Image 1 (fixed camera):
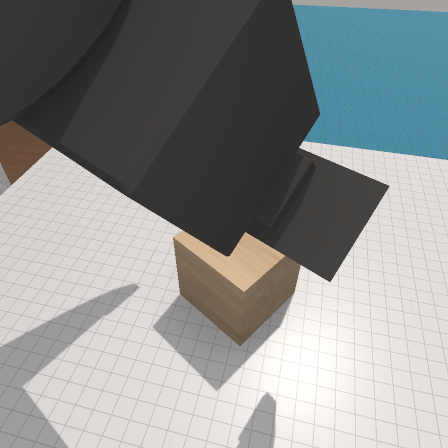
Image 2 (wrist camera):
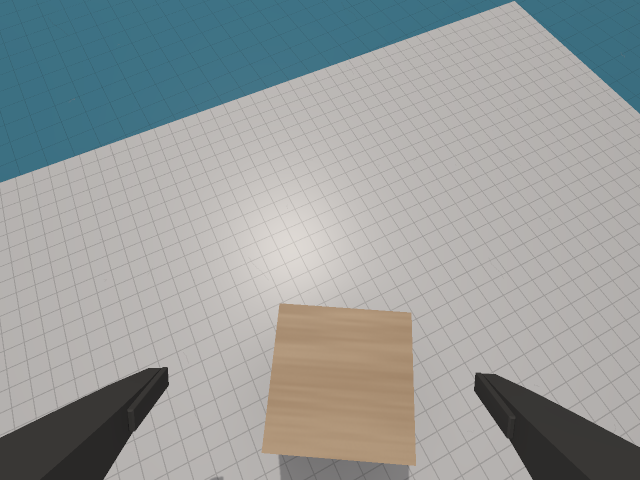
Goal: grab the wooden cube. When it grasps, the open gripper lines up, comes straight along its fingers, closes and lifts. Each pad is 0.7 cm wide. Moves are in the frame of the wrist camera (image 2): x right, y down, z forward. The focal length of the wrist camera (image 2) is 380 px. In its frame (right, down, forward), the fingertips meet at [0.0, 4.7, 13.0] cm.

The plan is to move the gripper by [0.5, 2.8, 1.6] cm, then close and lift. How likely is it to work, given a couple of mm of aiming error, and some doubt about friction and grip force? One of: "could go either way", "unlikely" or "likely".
likely
